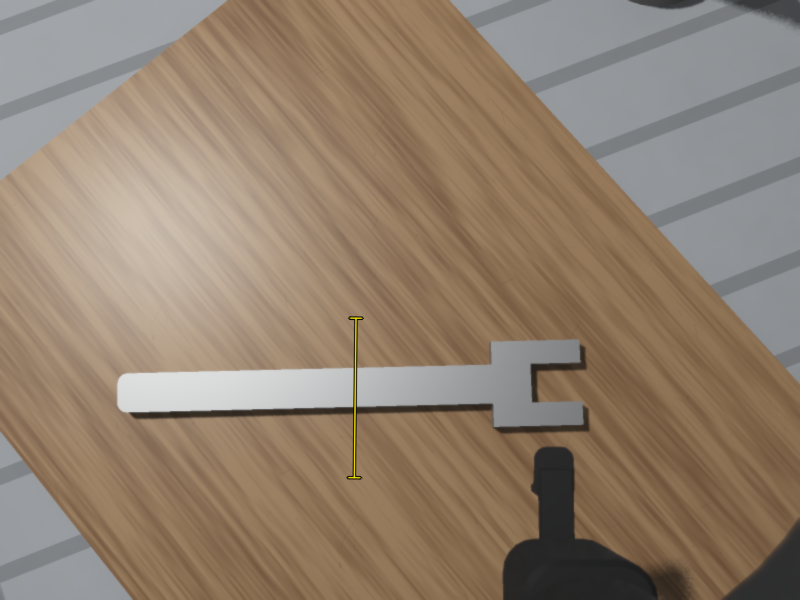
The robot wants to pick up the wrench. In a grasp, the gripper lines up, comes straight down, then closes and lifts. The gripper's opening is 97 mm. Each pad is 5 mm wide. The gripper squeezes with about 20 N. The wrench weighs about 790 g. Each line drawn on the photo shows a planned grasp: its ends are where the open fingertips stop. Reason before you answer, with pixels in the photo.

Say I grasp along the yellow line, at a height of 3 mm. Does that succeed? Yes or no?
Open fingertips: (354, 477) and (355, 318)
Way in: clear.
The fingers overlap it by 11 mm from their tips.
Width at the pads: 22 mm
Once gripped, the pads press on it head-on.
Weight: about 790 g
Center of mass: (371, 387), 10 mm horizontally from the middle of where it's gripped
The pads can hold that.
Answer: Yes
